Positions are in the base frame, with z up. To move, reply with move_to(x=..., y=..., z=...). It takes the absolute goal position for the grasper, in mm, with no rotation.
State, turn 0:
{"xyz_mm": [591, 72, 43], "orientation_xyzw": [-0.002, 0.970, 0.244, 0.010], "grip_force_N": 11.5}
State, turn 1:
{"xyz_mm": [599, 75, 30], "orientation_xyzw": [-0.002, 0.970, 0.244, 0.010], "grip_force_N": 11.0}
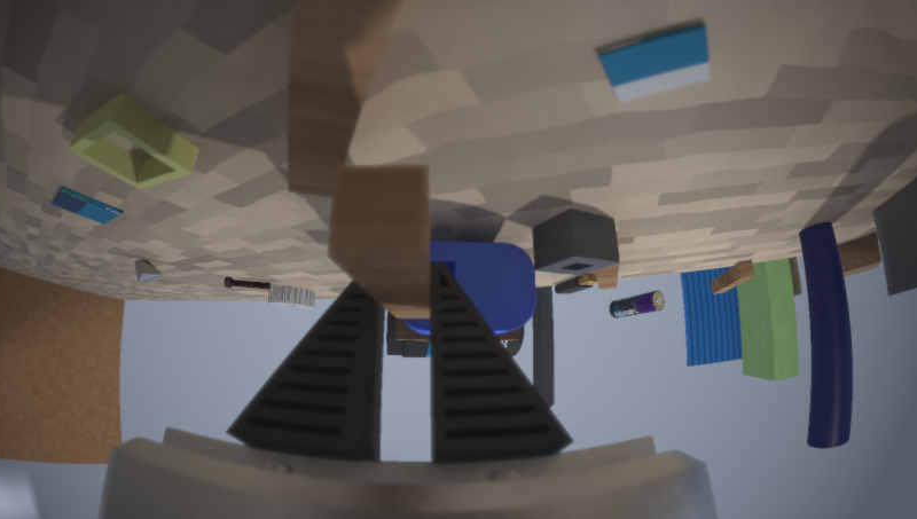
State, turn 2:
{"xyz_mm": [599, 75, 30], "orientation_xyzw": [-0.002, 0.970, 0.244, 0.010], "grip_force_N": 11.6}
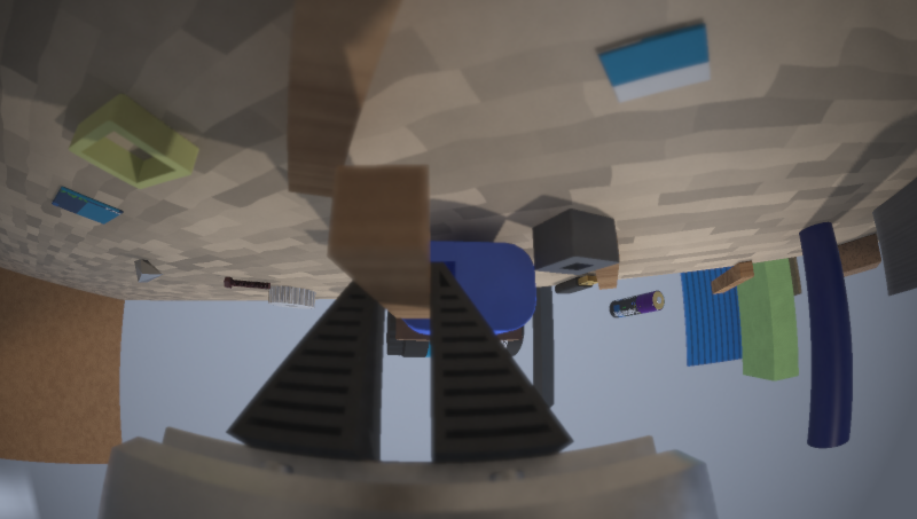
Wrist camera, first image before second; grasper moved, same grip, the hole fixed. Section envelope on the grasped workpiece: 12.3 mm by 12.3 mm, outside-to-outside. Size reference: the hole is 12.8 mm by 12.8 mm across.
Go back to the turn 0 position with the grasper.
move_to(x=591, y=72, z=43)
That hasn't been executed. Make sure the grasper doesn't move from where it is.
move_to(x=599, y=75, z=30)
